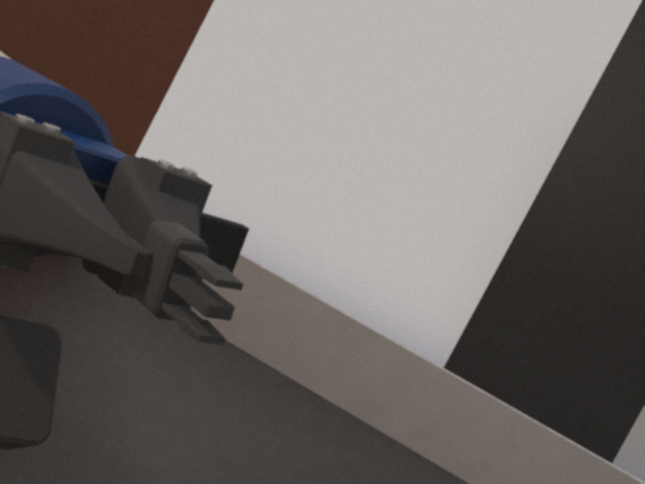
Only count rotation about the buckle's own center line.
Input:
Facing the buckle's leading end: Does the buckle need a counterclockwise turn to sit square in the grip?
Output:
No

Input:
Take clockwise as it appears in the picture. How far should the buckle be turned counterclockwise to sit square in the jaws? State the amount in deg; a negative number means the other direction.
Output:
-4.9

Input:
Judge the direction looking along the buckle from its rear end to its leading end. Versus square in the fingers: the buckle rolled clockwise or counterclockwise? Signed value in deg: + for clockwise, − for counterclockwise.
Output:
4.9

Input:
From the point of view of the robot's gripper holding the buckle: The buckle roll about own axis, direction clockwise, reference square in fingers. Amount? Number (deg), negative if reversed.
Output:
4.9
